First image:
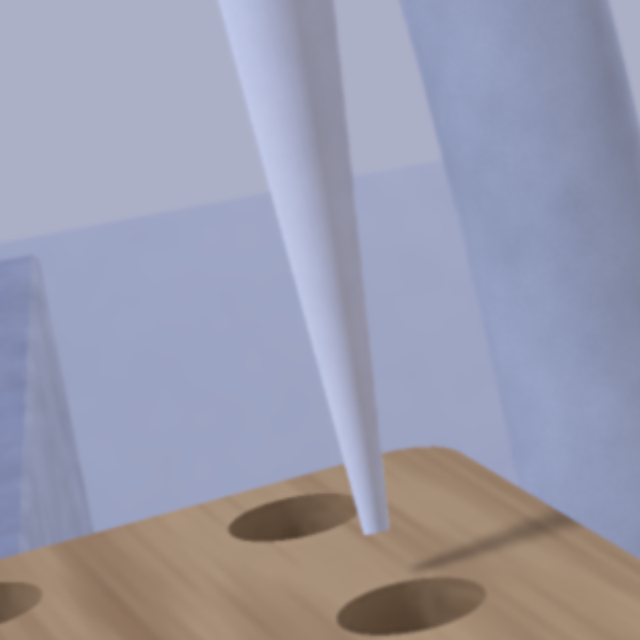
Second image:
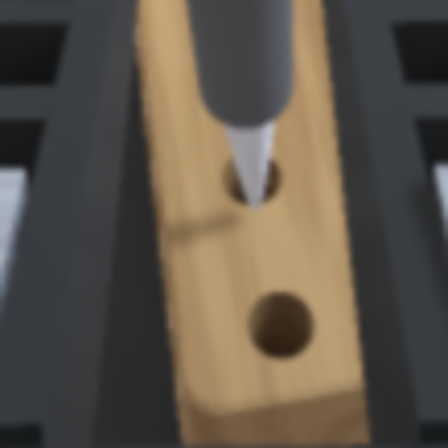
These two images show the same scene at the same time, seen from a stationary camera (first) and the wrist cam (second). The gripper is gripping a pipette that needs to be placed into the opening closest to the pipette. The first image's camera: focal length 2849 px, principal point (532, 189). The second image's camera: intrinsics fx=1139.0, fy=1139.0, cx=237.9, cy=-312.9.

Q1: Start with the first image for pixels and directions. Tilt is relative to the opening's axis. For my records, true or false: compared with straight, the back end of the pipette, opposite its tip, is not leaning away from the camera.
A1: False
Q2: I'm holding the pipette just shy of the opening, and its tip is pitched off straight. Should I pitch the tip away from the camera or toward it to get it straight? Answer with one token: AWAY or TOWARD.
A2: AWAY
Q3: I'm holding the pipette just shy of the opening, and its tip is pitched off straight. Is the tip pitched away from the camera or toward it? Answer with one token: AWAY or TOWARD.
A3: TOWARD
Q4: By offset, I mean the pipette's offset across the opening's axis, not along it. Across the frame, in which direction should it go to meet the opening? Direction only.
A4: right
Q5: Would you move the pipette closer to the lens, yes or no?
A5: Yes
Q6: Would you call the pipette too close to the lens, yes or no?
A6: No
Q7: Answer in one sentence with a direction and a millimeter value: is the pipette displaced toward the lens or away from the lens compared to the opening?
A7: It is displaced 7.7 mm away from the lens.
